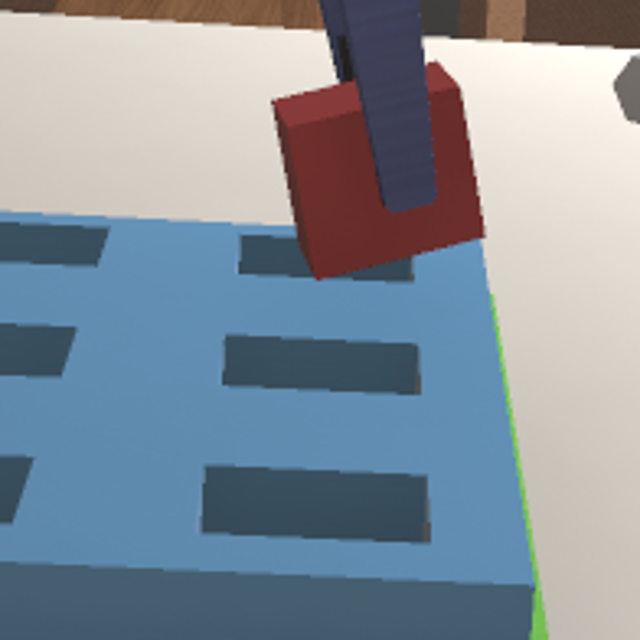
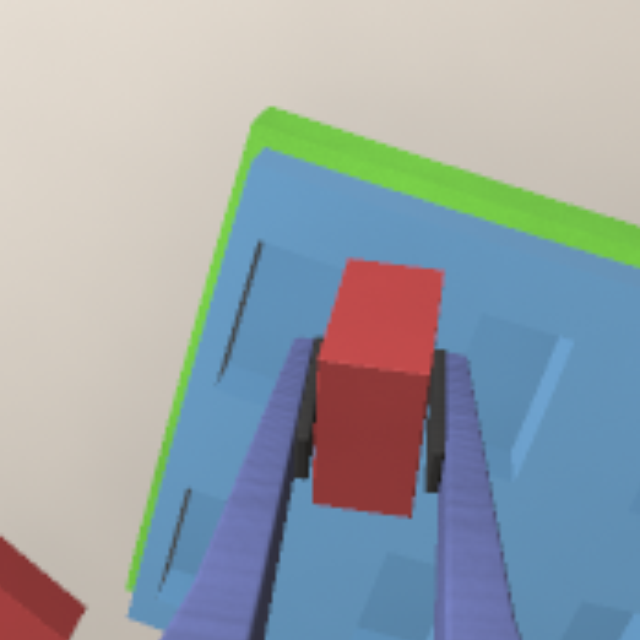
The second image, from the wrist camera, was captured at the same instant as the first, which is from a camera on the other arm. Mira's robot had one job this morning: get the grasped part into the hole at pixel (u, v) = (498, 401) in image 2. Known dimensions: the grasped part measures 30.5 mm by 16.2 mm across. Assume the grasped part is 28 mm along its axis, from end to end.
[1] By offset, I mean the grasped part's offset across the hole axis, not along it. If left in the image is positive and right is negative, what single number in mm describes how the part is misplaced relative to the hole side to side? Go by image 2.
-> +20.1 mm
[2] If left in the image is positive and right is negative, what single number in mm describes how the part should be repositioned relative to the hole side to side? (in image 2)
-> -20.1 mm
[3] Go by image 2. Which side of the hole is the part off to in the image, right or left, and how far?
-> Left, 20.1 mm
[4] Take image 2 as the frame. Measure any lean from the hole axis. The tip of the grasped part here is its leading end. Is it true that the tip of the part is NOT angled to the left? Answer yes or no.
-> yes
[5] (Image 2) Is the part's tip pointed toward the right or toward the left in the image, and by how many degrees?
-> Toward the right, 3°
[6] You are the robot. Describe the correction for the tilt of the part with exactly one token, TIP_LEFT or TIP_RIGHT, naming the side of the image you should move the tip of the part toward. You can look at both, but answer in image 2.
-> TIP_LEFT
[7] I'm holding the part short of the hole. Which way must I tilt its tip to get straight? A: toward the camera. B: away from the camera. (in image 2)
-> B
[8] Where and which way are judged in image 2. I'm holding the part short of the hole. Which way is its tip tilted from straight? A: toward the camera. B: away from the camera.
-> A
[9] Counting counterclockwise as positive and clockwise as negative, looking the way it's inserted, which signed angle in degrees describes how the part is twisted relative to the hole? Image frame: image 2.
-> 12°
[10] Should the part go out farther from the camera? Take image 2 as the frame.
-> Yes
